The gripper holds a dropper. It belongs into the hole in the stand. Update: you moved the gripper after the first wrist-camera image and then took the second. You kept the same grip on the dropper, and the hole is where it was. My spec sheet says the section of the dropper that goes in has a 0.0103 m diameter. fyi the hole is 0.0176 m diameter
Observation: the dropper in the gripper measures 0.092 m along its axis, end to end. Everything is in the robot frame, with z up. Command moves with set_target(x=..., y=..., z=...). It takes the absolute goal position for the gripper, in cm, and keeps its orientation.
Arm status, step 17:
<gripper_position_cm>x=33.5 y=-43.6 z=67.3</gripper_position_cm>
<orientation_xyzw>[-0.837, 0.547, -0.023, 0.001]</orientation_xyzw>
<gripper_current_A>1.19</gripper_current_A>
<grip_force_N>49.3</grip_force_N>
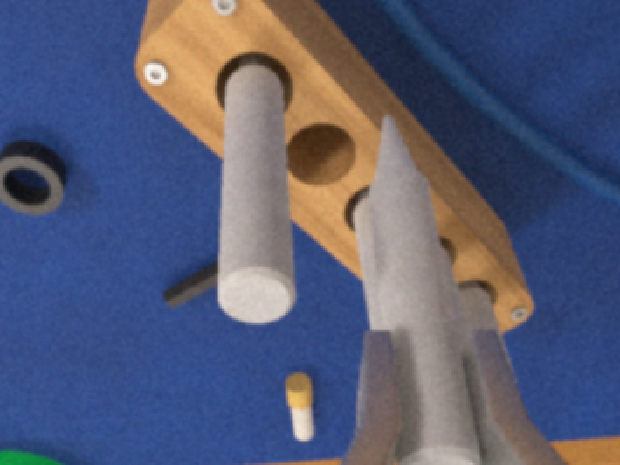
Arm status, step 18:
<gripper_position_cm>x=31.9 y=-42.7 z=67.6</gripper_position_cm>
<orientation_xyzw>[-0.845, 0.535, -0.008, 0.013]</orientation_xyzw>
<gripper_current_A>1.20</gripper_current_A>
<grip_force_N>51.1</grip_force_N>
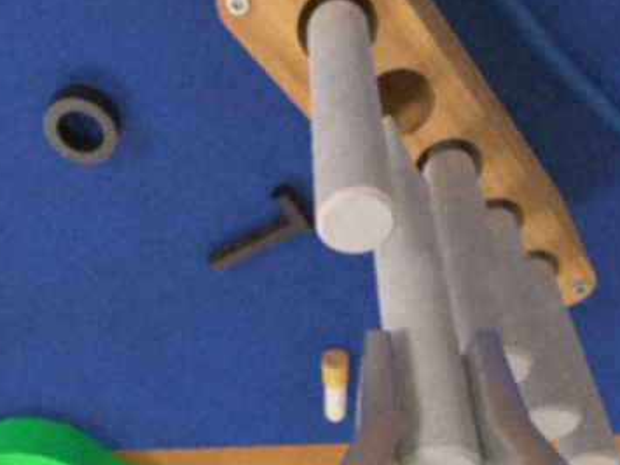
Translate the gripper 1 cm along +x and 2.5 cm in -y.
set_target(x=32.9, y=-45.2, z=67.6)
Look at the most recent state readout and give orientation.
[-0.845, 0.535, -0.008, 0.013]
